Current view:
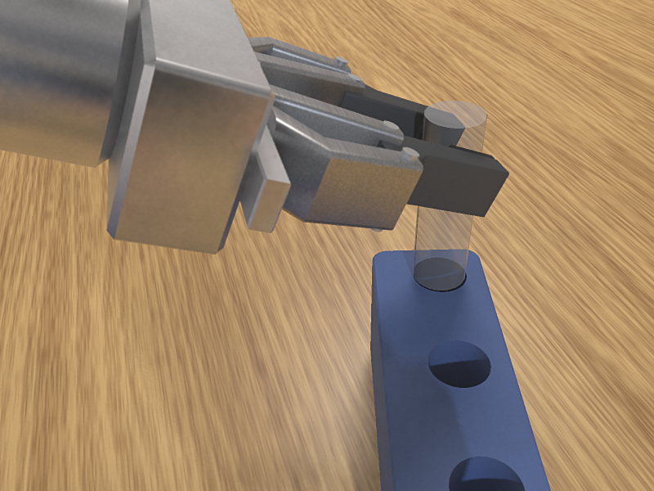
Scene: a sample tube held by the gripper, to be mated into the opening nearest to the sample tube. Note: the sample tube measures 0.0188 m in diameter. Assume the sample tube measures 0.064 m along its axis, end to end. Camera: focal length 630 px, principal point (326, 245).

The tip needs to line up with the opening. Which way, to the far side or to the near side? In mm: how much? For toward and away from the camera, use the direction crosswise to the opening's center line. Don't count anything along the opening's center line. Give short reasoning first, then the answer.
Tip at (438, 275), opening at (439, 274)
Gap along the axis ≈ 0.2 mm
Pushed straight in, it lands at (438, 275)
Its miss has a component of 1.3 px to the near side
Scale that way ≈ 1.77 px/mm
Offset = 1.3 / 1.77 = 0.7 mm
So: far side, 0.7 mm

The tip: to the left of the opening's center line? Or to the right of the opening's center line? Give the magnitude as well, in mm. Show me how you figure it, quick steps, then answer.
Tip at (438, 275), opening at (439, 274)
Gap along the axis ≈ 0.2 mm
Pushed straight in, it lands at (438, 275)
Its miss has a component of 1.1 px left
Scale that way ≈ 2.8 px/mm
Offset = 1.1 / 2.8 = 0.4 mm
So: left, 0.4 mm

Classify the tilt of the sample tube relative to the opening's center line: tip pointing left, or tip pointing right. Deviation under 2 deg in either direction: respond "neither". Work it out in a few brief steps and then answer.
Tip at (438, 275)
50 mm back along its center line: (451, 153)
If it were straight, that would be at (451, 153)
The difference has a component of 0.0 px right
At about 3.24 px/mm, that's 0.0 / 3.24 = 0.0 mm
Its rear end leans asin(0.0 / 50) = 0° that way
So: neither

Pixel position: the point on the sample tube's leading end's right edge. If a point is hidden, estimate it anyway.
(462, 277)

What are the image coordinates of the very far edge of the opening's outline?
(441, 257)

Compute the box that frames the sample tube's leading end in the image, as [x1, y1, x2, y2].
[415, 260, 462, 290]

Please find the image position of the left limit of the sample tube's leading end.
(415, 272)

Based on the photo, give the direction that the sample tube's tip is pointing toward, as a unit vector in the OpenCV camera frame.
[0.03, 0.79, 0.61]

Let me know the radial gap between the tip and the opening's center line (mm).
0.8 mm
